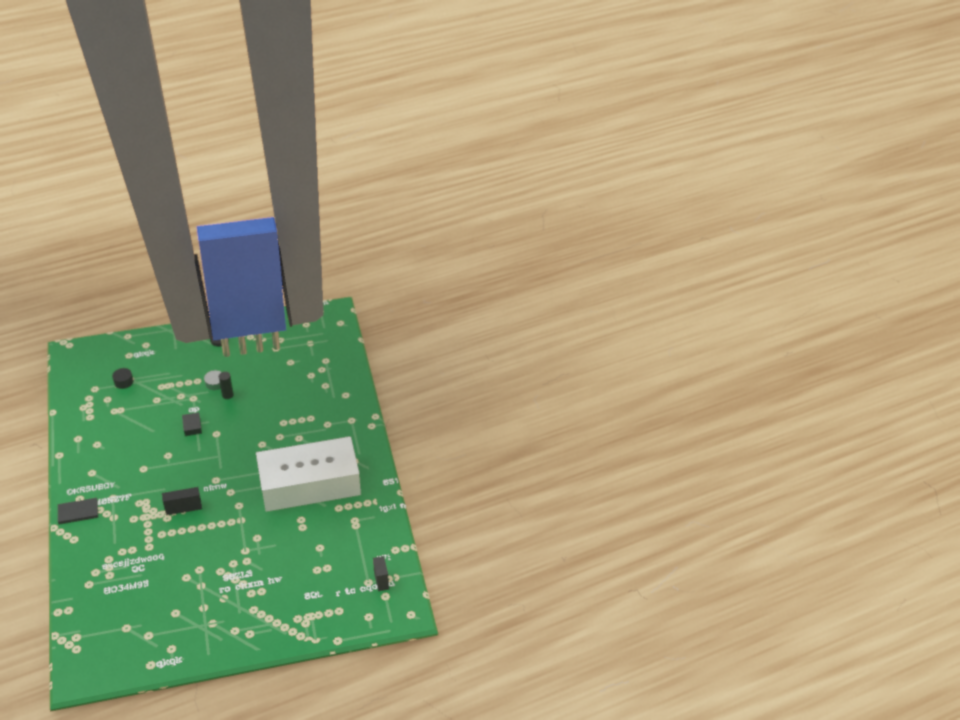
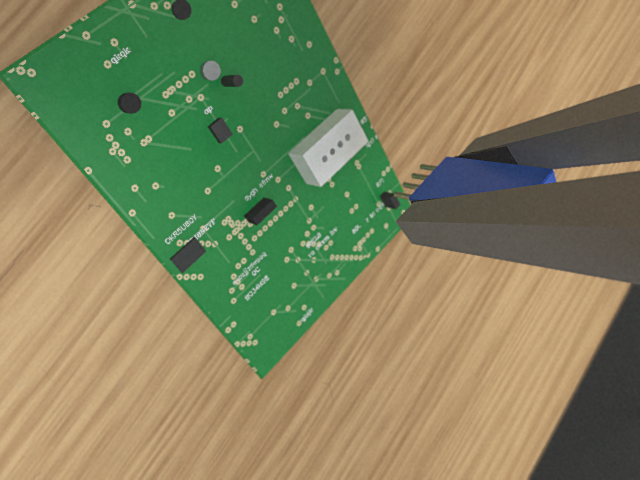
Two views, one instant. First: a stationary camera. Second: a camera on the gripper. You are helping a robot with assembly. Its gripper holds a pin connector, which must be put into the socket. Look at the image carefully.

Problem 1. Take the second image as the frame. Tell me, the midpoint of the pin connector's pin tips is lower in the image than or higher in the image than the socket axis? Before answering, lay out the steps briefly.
Tip at (408, 180), socket at (336, 148)
Gap along the axis ≈ 37.4 mm
Pushed straight in, it lands at (317, 165)
Its miss has a component of 19.6 px down in the image
Scale that way ≈ 3.4 px/mm
Offset = 19.6 / 3.4 = 5.8 mm
Answer: lower
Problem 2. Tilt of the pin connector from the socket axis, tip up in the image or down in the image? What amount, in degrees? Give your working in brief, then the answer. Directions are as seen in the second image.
Tip at (408, 180)
10 mm back along its center line: (441, 185)
If it were straight, that would be at (440, 185)
The difference has a component of 0.2 px down in the image
At about 4.42 px/mm, that's 0.2 / 4.42 = 0.0 mm
Its rear end leans asin(0.0 / 10) = 0° that way
Answer: 0°
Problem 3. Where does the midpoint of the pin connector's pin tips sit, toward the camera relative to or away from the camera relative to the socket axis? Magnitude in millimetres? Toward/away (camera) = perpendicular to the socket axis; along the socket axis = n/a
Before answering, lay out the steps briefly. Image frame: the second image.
The second image: tip at (408, 180), socket at (336, 148)
The first image: tip at (251, 351), socket at (307, 463)
Let g be the gap along the axis, d the offset away from the second image's camera, and s the offset downward in the second image
s ≈ 5.8 mm
In the second image it looks 18.2 mm out along the axis: 0.62 g + 0.78 d - 0.02 s = 18.2
In the first image it looks 24.9 mm out along the axis: 0.67 g - 0.49 d - 0.56 s = 24.9
Solving: g = 37.4 mm, d = -6.3 mm
Answer: toward, 6.3 mm
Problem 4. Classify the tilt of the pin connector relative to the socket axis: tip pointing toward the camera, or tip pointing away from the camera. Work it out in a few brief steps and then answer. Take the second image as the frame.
Tip at (408, 180)
10 mm back along its center line: (441, 185)
If it were straight, that would be at (440, 185)
The difference has a component of 1.1 px away from the camera
At about 2.91 px/mm, that's 1.1 / 2.91 = 0.4 mm
Its rear end leans asin(0.4 / 10) = 2° that way, so its tip points toward the camera
Answer: toward
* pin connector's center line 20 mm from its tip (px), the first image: (243, 280)
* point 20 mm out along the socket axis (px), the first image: (299, 403)
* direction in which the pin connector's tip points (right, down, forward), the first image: [-0.04, 0.70, 0.71]
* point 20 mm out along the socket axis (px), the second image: (382, 153)
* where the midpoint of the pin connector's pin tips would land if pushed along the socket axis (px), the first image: (270, 468)
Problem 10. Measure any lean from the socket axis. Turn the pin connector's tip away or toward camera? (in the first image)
toward
